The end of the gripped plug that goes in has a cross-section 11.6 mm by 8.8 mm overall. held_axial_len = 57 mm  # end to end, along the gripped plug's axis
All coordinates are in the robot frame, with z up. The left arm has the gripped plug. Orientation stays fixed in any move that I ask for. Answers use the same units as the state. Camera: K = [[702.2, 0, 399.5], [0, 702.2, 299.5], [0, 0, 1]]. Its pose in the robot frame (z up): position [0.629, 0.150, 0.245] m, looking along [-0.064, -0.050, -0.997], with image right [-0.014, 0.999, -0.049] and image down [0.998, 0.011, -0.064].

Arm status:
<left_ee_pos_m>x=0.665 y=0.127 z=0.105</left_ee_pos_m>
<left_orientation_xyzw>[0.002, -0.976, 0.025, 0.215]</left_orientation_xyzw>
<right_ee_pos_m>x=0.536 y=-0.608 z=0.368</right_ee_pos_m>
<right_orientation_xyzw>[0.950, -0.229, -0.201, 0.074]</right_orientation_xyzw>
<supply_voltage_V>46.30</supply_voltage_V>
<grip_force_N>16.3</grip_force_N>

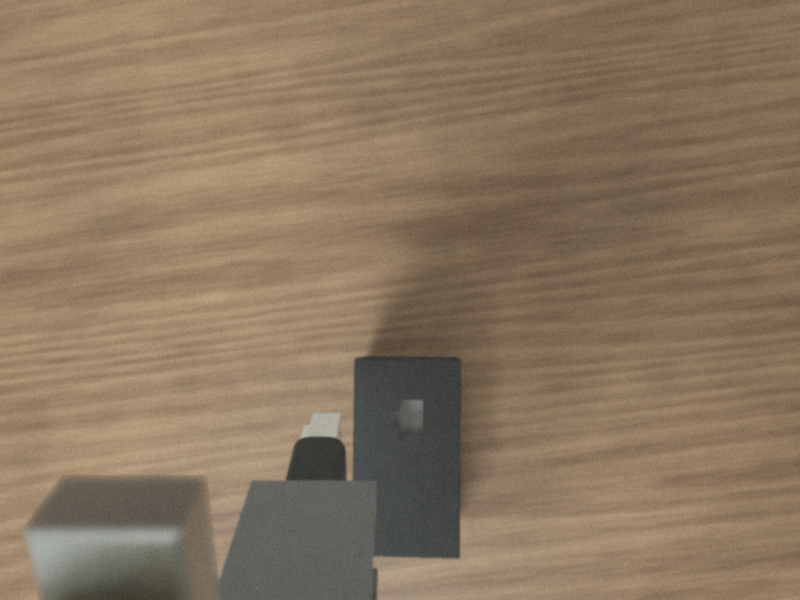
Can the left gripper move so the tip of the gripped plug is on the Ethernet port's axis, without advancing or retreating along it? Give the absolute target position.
x=0.665 y=0.146 z=0.105
